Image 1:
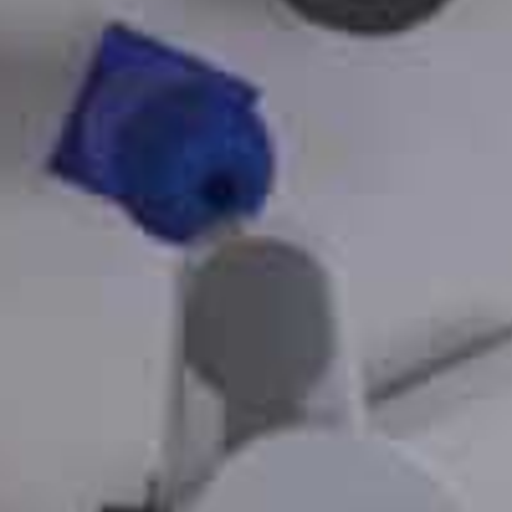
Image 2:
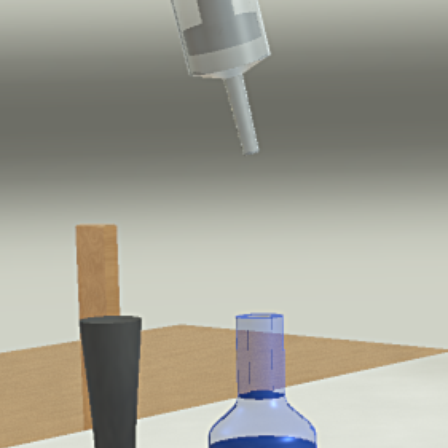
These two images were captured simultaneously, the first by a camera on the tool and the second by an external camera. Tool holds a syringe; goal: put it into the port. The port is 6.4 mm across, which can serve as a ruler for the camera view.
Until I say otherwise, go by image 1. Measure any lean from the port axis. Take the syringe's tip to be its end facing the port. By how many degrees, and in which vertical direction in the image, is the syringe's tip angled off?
13° up
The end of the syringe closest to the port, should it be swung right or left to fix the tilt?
It should be swung left.
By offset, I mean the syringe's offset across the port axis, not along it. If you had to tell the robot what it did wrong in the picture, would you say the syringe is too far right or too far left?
I'd say it's too far left.
